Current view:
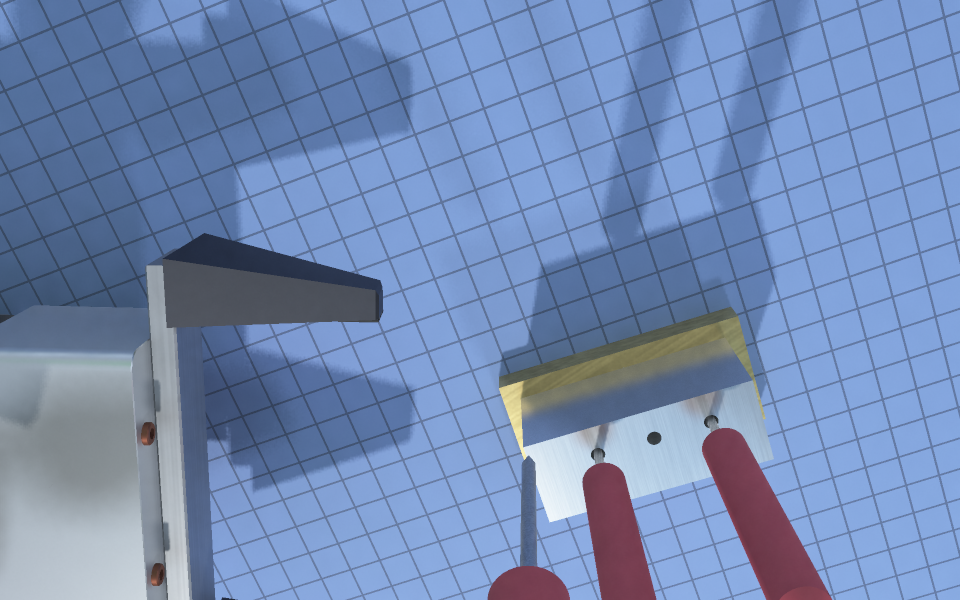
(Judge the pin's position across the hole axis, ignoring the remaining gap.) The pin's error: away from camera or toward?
Toward the camera.
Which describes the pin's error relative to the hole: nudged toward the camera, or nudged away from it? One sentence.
It's nudged toward the camera.
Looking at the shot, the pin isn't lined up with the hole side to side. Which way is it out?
Left
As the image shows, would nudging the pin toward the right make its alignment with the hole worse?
No
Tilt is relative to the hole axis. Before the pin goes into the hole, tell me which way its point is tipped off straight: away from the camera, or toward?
Away
